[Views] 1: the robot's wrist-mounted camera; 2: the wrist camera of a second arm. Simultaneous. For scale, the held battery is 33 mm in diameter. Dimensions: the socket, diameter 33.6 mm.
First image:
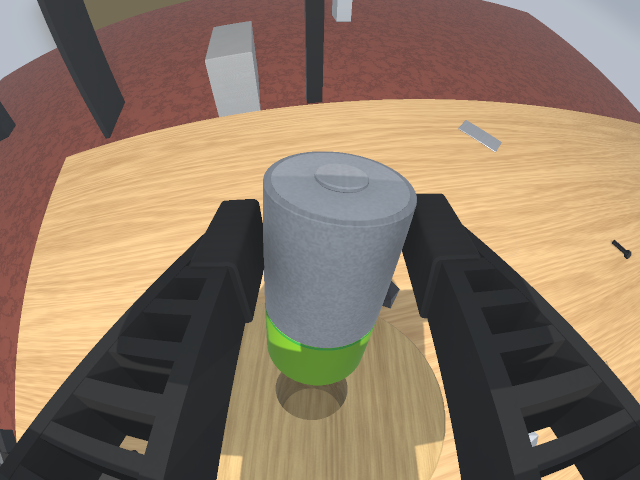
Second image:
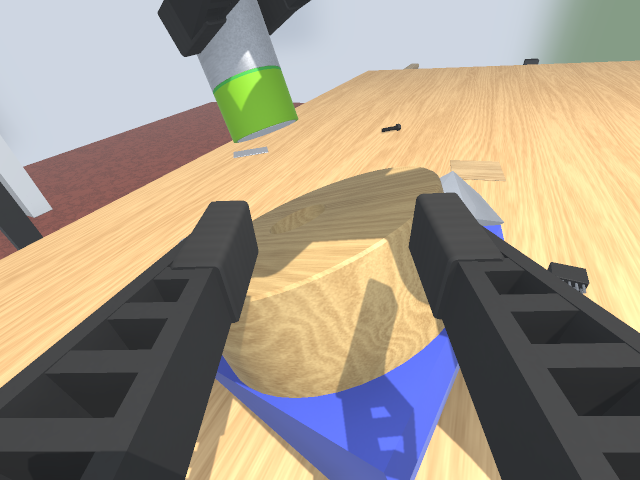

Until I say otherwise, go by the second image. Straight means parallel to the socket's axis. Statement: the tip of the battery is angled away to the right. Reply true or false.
false
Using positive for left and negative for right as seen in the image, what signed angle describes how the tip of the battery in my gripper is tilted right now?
4°
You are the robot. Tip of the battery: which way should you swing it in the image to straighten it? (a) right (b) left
a
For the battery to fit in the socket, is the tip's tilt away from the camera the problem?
No
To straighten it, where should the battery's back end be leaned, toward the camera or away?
It should be leaned toward the camera.
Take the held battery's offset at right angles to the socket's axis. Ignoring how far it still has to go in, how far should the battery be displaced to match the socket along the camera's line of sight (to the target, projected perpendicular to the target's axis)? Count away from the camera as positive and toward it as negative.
+2.8 mm
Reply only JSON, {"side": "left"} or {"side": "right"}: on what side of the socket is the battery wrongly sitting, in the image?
{"side": "right"}
